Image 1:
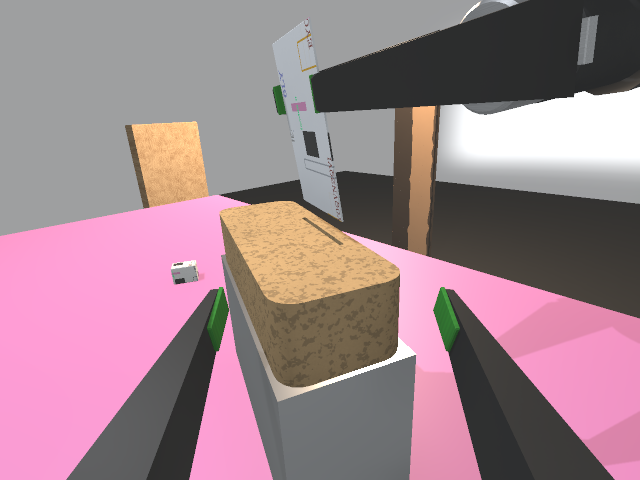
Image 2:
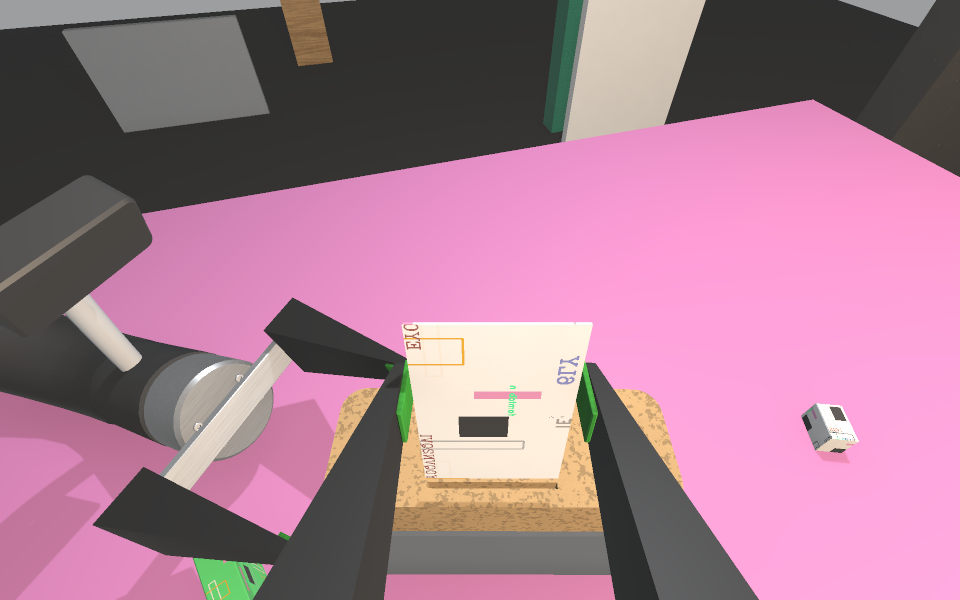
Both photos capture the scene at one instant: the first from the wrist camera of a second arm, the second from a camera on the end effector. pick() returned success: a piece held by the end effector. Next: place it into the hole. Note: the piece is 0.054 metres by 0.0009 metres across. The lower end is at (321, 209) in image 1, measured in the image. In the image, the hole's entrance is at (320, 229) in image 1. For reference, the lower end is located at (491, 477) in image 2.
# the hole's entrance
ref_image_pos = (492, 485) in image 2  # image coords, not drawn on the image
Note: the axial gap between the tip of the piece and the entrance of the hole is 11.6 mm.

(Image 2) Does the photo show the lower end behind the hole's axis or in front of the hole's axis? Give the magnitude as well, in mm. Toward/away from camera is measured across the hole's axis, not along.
In front, 1.0 mm

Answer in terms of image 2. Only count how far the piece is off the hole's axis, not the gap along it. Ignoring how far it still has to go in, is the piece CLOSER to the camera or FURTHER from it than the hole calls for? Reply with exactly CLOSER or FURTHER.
CLOSER

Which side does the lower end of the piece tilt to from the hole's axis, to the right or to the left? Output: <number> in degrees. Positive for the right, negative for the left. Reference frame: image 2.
1.4

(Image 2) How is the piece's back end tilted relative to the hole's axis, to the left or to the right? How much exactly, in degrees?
Left, 1.4 degrees

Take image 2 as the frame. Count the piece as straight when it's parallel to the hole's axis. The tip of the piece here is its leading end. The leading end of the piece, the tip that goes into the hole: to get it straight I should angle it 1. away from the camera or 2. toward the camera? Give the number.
1

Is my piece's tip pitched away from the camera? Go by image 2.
No.

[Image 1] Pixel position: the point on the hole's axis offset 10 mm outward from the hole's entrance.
(319, 212)

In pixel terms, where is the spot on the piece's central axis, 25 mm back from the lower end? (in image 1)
(313, 164)

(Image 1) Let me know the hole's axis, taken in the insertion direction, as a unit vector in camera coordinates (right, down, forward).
[0.05, 0.94, 0.34]

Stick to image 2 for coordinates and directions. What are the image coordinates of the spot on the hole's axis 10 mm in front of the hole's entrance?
(493, 476)

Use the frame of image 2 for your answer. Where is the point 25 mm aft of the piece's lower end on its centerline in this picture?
(493, 443)

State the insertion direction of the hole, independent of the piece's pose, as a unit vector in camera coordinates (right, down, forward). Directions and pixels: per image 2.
[-0.01, 0.67, 0.75]

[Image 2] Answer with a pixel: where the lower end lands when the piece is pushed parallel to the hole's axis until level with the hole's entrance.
(491, 487)

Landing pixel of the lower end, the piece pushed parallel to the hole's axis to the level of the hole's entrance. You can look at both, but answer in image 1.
(322, 229)
